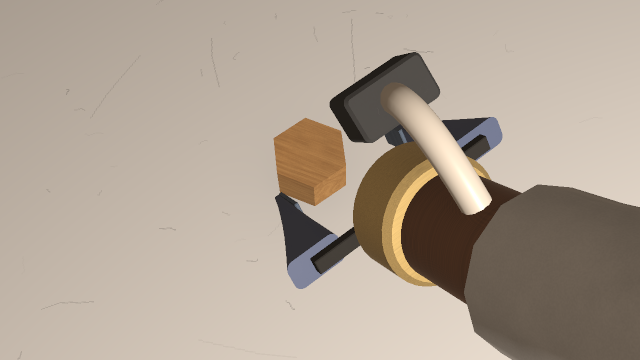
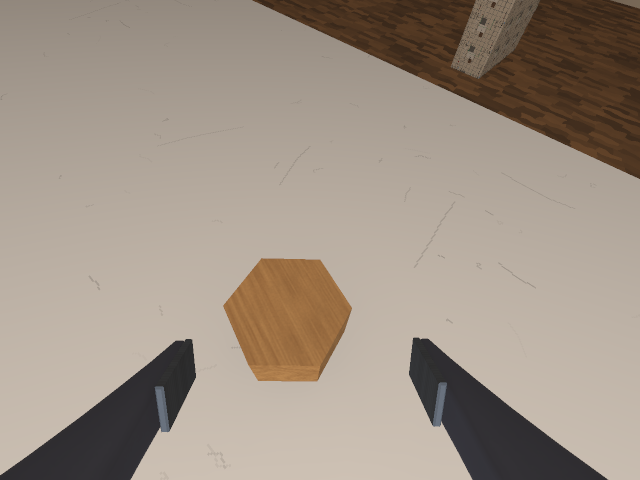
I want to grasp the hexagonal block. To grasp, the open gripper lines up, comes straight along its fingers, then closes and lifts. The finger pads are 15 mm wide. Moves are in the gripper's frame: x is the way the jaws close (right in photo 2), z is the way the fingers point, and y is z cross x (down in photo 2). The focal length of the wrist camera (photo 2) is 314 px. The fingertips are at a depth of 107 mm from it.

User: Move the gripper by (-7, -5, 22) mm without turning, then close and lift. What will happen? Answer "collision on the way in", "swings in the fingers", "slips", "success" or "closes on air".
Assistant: success

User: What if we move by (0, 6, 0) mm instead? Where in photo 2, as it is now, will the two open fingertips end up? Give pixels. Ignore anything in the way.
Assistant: (196, 373) and (408, 370)

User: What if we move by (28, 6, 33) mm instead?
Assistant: (285, 321) and (447, 321)
